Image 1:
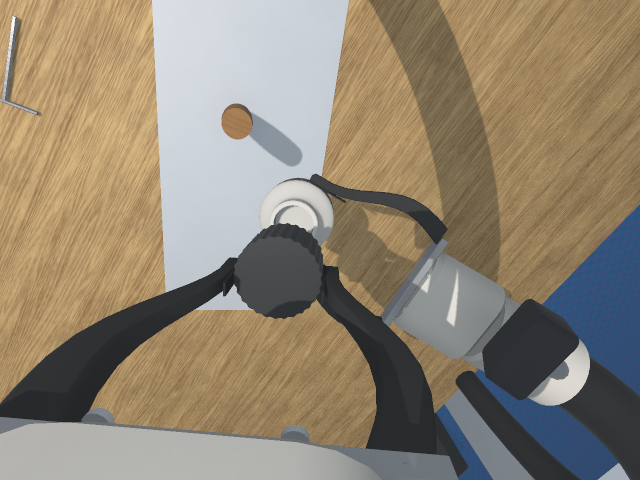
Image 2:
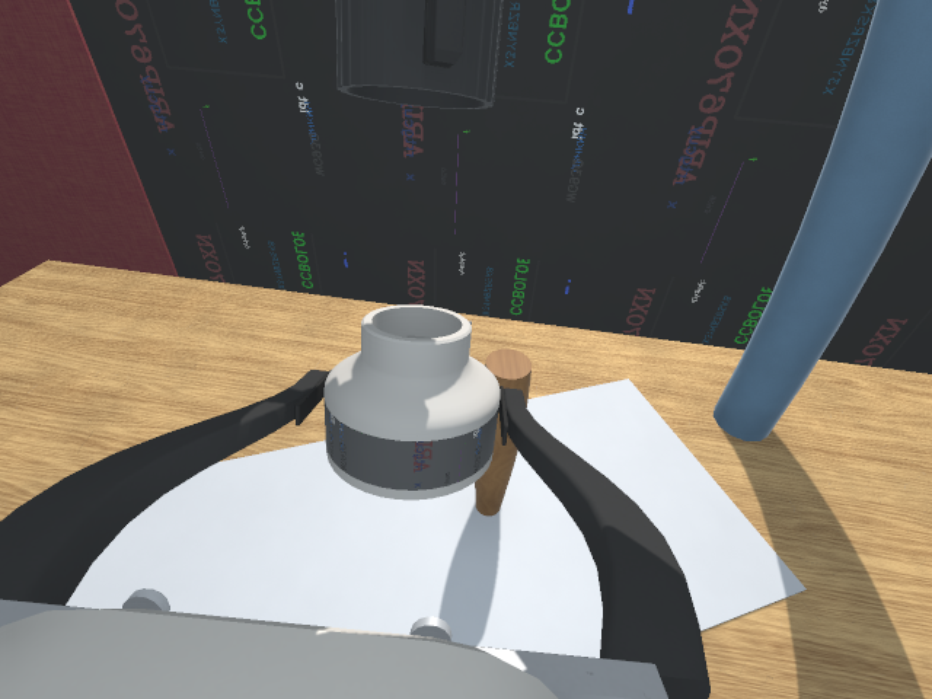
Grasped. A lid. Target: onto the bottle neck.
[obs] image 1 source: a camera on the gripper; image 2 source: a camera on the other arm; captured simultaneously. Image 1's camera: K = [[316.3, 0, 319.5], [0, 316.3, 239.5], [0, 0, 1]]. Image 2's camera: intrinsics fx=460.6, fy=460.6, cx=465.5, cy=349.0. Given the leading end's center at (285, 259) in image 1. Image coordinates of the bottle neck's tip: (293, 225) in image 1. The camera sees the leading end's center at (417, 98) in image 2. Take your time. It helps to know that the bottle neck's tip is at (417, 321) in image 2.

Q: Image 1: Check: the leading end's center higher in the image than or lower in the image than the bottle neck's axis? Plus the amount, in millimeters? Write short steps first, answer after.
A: Leading end at (285, 259), bottle neck at (293, 225)
Gap along the axis ≈ 67.1 mm
Pushed straight on, it lands at (296, 230)
Its miss has a component of 5.3 px toward the bottom of the picture
Scale that way ≈ 1.27 px/mm
Offset = 5.3 / 1.27 = 4.2 mm
=> 4.2 mm lower
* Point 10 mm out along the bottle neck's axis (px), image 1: (292, 228)
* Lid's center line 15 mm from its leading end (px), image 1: (281, 269)
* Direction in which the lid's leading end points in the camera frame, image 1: [0.04, -0.27, 0.96]
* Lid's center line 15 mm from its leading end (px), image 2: (419, 34)
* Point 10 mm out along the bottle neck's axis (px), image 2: (418, 293)
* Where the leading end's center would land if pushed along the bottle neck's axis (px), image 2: (408, 324)
